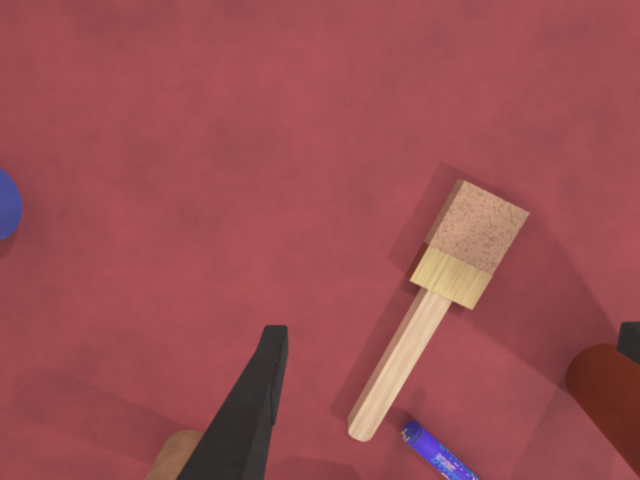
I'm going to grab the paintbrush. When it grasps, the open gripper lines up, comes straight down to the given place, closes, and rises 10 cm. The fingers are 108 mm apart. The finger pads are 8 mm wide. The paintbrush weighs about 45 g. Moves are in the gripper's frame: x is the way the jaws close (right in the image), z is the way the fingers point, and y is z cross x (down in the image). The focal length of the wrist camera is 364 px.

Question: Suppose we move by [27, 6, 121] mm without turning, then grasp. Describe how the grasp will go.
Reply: It's held firmly, and lifts cleanly.

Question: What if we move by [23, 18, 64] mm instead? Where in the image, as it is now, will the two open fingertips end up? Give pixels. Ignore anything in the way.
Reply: [346, 310] and [558, 308]

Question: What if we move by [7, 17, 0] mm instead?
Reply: [310, 385] and [630, 383]

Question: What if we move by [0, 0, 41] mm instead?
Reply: [297, 295] and [544, 292]
